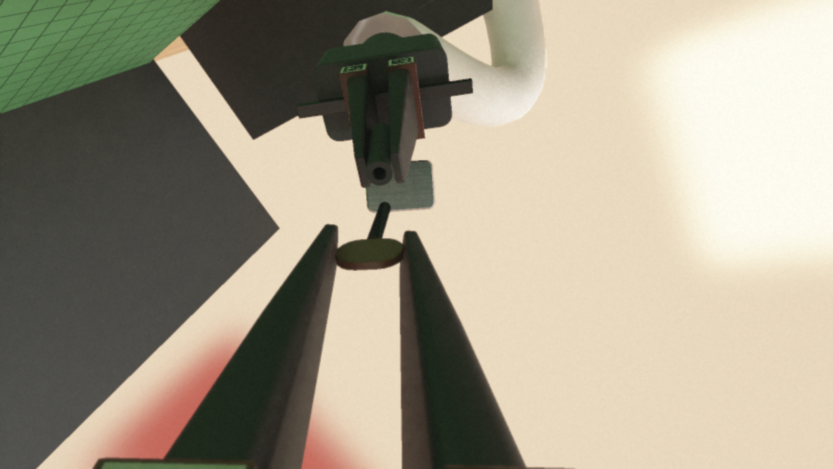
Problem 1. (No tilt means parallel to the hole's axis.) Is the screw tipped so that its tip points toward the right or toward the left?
Its tip points toward the right.
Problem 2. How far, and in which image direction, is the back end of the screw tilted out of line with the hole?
7° to the left
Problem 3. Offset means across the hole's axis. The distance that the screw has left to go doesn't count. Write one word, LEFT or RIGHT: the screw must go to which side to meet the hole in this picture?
LEFT
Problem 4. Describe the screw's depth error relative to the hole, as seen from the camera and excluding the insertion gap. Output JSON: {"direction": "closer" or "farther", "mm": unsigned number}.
{"direction": "farther", "mm": 2.9}
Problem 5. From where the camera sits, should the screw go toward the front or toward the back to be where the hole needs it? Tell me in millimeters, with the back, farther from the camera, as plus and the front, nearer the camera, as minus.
-2.9 mm
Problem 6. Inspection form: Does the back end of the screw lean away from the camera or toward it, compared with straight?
The back end leans 6° toward the camera.
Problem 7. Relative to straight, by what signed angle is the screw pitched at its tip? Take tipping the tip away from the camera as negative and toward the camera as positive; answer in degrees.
-6°
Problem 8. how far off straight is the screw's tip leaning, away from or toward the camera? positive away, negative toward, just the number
+6°
